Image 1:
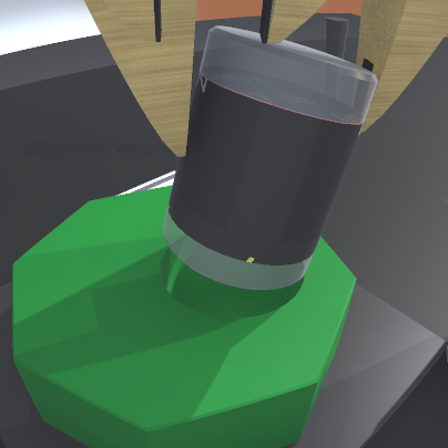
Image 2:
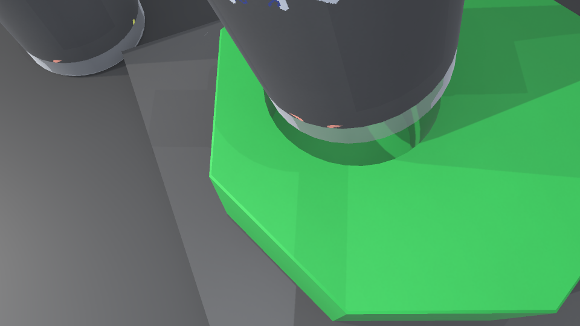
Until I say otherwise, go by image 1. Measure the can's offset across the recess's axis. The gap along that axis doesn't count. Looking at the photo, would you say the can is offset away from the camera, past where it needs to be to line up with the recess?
No
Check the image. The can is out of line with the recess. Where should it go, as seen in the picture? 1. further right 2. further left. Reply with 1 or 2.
2
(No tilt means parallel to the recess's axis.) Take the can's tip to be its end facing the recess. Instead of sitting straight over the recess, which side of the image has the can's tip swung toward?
Left
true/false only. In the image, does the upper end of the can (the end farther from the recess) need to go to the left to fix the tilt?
true
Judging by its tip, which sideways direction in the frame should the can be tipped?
Right
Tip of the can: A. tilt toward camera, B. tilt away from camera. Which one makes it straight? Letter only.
B
